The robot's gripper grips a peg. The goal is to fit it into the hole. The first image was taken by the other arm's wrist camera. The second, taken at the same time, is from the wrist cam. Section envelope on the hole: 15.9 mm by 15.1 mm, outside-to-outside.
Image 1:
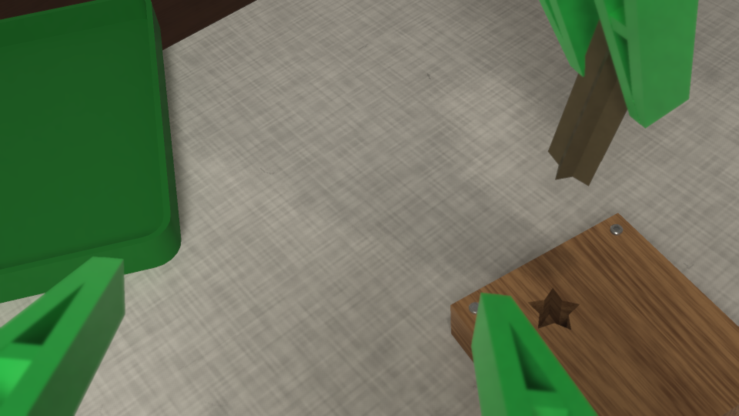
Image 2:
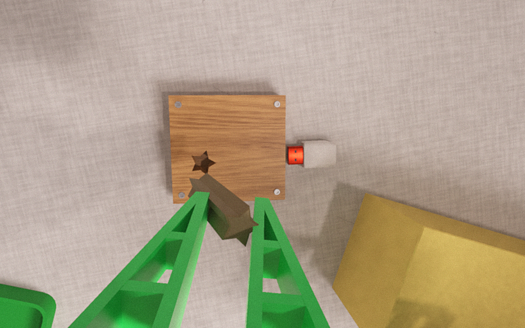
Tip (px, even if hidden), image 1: (573, 164)
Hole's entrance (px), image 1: (553, 310)
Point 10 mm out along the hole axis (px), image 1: (556, 291)
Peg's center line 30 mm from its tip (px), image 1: (606, 91)
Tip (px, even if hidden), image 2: (200, 186)
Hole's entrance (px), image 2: (202, 163)
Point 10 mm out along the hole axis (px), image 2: (202, 165)
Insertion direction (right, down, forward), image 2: [-0.14, -0.16, 0.98]
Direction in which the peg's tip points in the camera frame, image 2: [-0.36, -0.16, 0.92]
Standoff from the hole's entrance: 0.0653 m
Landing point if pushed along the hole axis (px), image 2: (202, 164)
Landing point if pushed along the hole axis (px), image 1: (552, 311)

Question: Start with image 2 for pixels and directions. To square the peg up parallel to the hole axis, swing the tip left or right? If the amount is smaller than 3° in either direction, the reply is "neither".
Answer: Right

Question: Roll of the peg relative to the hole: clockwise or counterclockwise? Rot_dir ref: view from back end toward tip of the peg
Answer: Clockwise
